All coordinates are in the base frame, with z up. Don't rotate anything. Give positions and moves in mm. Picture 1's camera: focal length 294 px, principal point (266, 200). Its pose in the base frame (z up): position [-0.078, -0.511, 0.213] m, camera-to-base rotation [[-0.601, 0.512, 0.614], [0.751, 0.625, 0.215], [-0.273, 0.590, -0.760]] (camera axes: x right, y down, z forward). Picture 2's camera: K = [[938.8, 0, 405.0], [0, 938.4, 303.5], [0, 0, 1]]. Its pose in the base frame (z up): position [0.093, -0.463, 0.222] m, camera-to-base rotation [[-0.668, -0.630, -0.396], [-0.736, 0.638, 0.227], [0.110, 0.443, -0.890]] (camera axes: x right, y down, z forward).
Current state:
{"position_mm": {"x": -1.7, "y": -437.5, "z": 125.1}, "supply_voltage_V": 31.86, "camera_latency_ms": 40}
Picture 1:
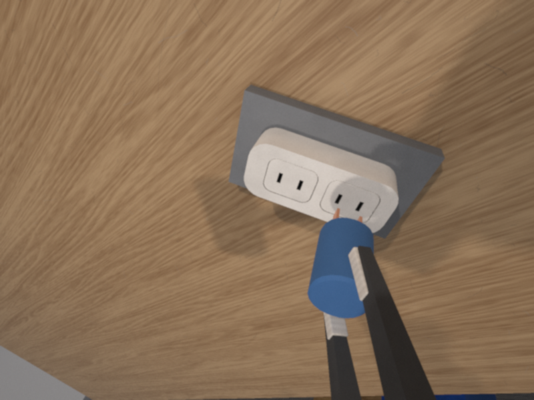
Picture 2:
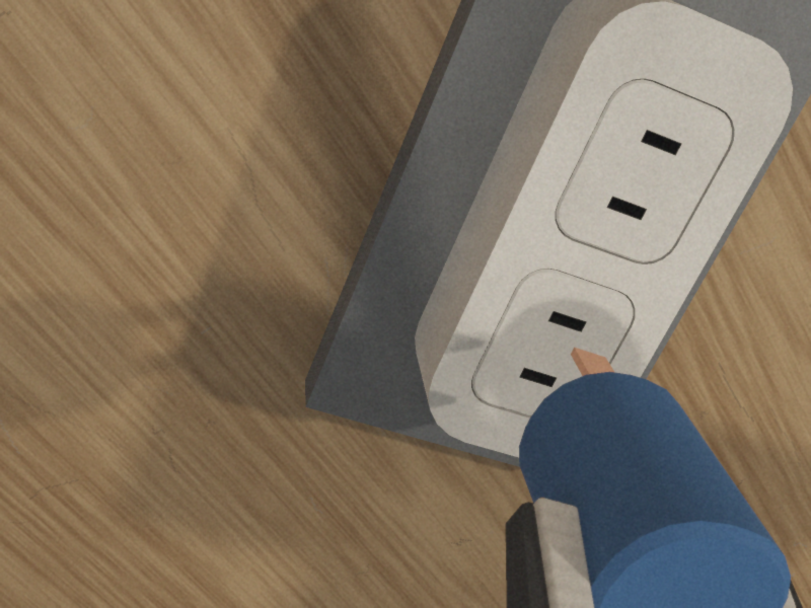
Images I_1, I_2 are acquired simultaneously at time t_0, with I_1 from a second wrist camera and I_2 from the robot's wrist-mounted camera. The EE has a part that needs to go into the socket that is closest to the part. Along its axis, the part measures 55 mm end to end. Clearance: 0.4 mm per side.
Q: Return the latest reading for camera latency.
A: 40 ms
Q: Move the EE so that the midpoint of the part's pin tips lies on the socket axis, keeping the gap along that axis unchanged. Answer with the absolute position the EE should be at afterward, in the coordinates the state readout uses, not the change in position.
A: {"x": -1.5, "y": -437.4, "z": 125.1}
